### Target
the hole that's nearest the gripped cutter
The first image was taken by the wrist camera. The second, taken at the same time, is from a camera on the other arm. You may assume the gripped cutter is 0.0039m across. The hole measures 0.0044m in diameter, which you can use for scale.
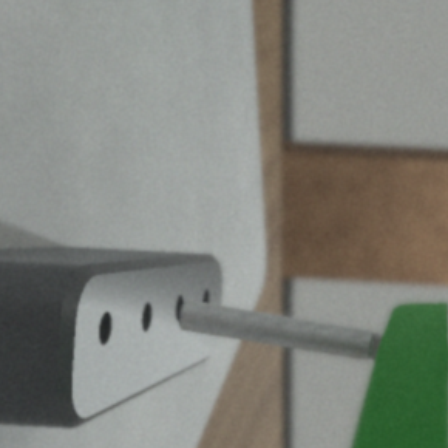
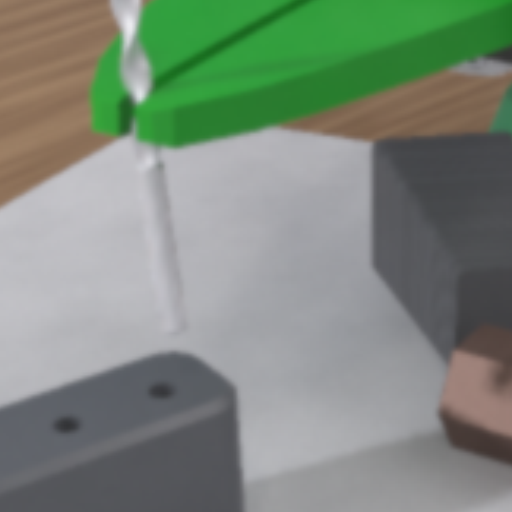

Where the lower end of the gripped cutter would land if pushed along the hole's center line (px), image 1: (102, 310)
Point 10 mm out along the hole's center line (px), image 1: (181, 332)
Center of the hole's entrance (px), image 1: (105, 328)
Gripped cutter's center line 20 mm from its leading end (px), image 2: (154, 197)
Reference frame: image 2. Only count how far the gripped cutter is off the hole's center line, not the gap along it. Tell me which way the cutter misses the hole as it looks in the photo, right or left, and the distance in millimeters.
Right, 2.5 millimeters
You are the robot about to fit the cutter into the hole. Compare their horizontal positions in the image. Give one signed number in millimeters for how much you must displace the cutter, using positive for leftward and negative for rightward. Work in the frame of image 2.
+2.5 mm
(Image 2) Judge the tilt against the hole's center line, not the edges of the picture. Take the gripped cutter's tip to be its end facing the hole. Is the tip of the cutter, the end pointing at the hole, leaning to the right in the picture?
Yes
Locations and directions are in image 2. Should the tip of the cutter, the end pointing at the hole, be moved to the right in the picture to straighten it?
No
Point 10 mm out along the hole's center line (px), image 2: (157, 330)
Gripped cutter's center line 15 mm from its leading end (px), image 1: (297, 333)
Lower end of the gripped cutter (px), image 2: (174, 330)
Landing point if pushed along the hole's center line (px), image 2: (180, 394)
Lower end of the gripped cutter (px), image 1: (182, 314)
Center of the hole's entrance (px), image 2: (163, 390)
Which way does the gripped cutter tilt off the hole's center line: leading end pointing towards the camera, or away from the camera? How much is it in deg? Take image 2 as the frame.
6° towards
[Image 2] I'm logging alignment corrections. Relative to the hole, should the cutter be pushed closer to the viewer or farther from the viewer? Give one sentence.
It should be pushed farther from the viewer.
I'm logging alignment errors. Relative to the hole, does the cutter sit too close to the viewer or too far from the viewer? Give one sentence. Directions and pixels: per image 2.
It sits too close to the viewer.
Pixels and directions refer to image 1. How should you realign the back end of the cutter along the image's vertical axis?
Tilt it up
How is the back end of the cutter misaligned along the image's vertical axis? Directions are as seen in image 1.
Tilted down
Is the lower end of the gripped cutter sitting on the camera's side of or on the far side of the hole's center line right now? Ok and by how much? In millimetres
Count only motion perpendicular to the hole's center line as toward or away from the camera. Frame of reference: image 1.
1.8 mm to the camera's side
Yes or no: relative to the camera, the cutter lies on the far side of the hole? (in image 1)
No
